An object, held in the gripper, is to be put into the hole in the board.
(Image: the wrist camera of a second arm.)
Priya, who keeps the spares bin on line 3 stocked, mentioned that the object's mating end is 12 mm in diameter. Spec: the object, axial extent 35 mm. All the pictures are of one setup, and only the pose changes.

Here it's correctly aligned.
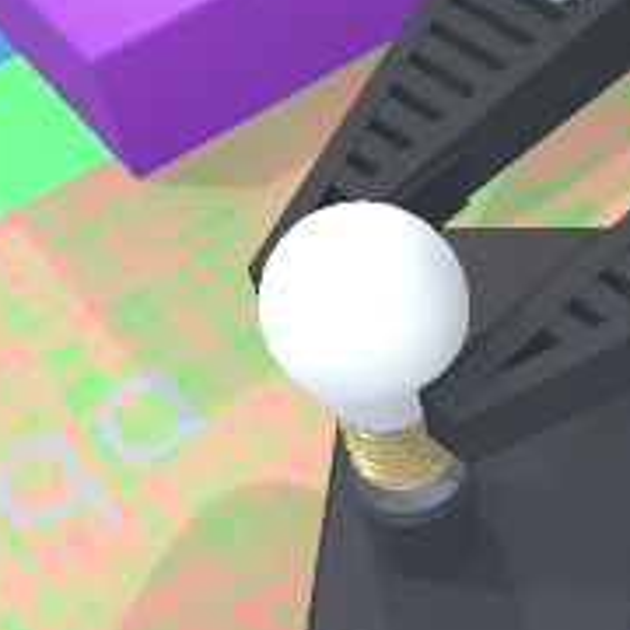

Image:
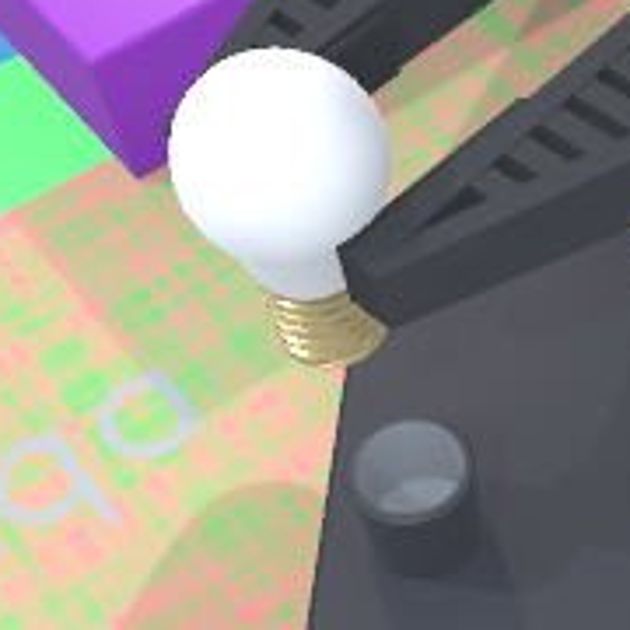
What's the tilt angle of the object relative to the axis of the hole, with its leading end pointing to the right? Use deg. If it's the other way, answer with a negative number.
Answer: 0

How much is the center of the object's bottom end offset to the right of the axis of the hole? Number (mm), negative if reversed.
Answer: -3.6

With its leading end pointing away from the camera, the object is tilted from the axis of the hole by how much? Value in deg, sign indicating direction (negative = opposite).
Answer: 0

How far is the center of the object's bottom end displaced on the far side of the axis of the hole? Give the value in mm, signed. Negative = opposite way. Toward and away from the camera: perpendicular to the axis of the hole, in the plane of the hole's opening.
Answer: 8.7

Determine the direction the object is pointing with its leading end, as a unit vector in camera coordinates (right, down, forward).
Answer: [0.00, 0.53, 0.85]

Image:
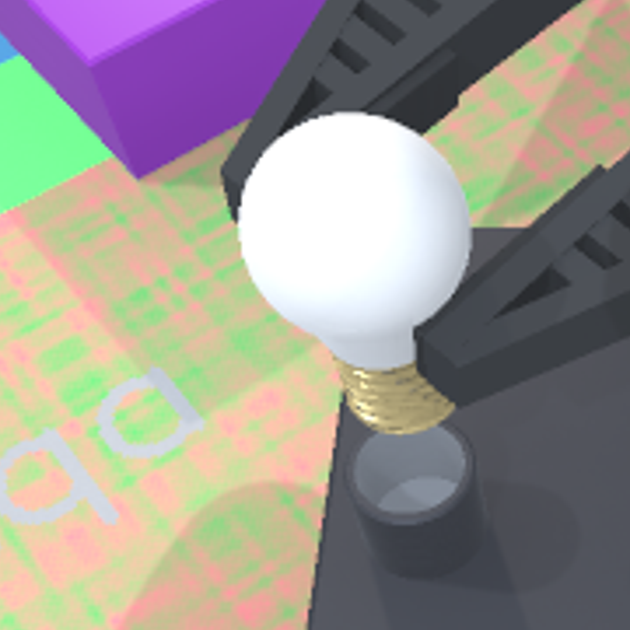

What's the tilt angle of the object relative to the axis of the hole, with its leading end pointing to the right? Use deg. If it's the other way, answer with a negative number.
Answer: 2

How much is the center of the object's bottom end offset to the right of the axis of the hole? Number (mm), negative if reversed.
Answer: 1.8

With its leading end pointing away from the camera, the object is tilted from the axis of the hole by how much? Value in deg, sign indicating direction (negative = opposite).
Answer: 1

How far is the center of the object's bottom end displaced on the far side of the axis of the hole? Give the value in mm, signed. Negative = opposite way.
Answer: -3.0

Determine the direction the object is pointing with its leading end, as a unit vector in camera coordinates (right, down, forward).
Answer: [0.02, 0.51, 0.86]

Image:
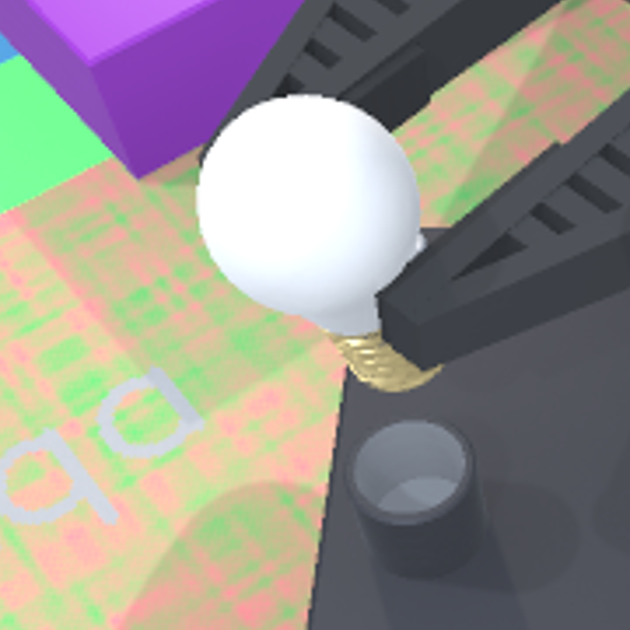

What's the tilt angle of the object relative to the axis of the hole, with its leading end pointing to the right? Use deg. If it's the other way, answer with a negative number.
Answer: 12

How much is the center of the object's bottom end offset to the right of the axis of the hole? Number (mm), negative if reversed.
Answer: 2.7

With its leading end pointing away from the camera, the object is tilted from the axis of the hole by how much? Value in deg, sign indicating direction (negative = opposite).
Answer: 3

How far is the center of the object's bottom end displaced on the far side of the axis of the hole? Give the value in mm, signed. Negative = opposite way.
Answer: 4.9

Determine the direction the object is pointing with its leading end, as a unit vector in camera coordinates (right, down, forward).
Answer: [0.18, 0.43, 0.88]

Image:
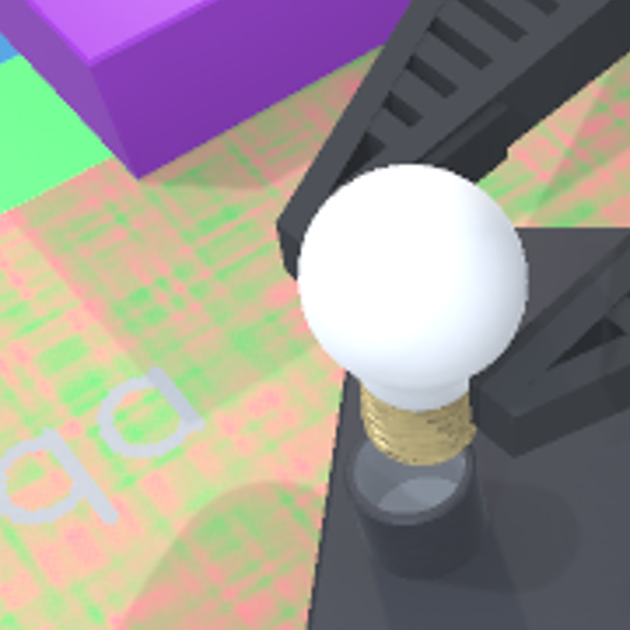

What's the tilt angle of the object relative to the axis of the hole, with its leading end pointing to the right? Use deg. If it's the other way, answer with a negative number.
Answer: -5

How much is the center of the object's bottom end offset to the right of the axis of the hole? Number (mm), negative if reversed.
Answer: 2.6

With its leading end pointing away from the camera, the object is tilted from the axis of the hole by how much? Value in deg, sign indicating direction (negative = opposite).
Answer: 7

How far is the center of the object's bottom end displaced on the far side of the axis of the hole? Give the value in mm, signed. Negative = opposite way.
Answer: -5.1

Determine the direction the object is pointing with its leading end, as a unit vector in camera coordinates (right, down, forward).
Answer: [-0.12, 0.45, 0.88]

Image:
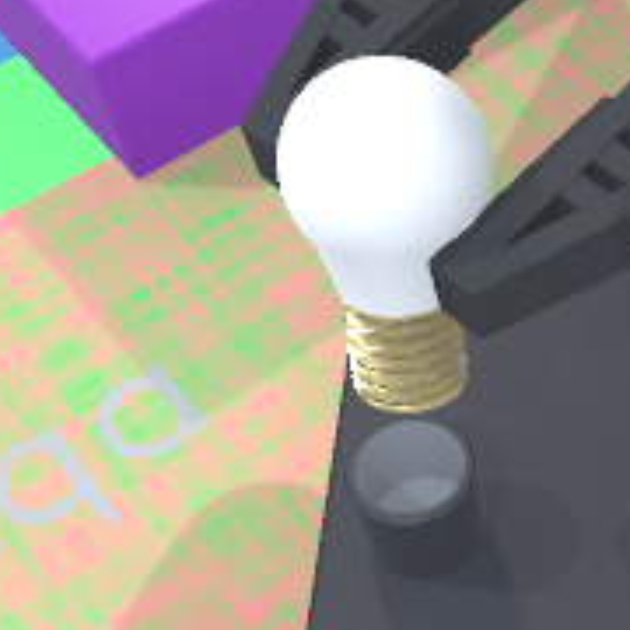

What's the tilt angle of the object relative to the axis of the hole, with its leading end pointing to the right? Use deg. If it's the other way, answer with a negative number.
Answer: -6

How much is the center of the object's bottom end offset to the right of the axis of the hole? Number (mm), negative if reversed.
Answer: 2.5

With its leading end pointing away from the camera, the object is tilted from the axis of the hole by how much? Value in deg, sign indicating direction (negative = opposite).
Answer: -17

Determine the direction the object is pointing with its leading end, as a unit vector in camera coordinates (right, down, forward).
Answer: [-0.02, 0.77, 0.64]

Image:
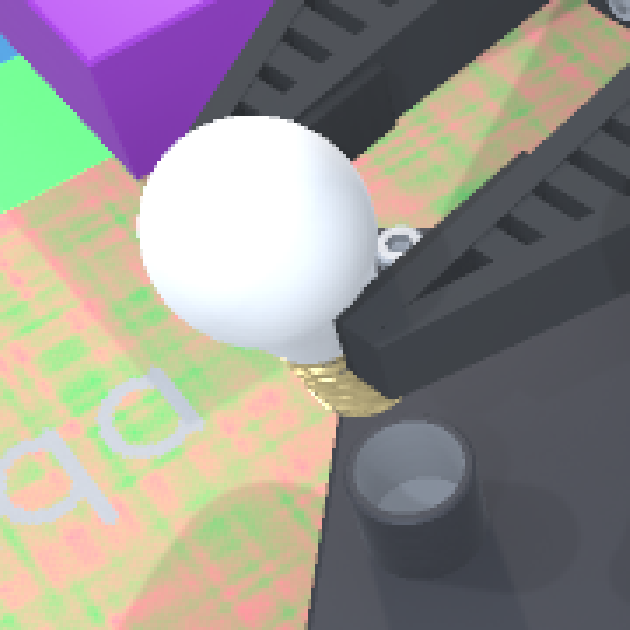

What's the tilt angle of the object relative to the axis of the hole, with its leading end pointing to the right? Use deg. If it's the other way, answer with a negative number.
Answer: 13

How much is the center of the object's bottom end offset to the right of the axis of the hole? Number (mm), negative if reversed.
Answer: -1.4

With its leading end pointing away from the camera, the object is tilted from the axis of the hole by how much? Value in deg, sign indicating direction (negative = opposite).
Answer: 4

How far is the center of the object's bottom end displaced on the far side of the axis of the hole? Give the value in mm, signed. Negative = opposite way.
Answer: -0.8

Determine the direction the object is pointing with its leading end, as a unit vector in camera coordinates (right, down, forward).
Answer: [0.19, 0.40, 0.90]

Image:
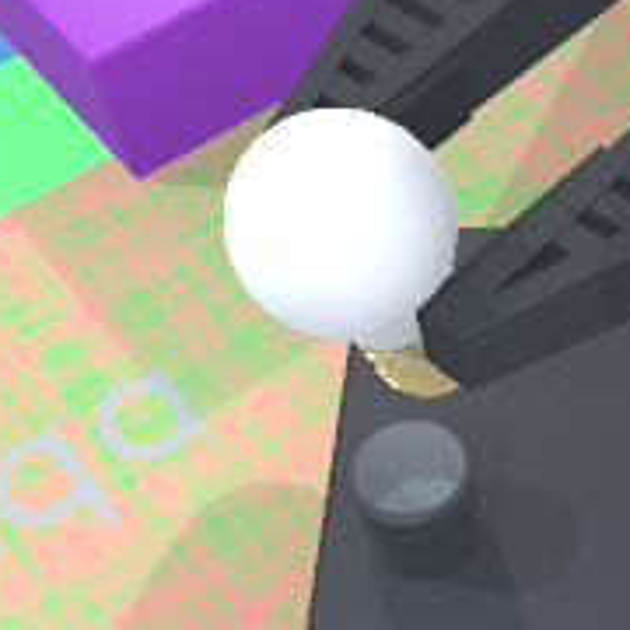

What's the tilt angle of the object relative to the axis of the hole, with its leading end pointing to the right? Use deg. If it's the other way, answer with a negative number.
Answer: 13

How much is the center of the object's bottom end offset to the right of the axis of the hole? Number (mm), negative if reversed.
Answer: 5.6

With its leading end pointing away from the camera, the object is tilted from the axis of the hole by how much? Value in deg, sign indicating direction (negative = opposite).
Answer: 8

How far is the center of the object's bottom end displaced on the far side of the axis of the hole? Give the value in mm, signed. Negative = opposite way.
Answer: 0.2

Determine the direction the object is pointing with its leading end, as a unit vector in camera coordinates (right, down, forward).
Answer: [0.17, 0.34, 0.92]
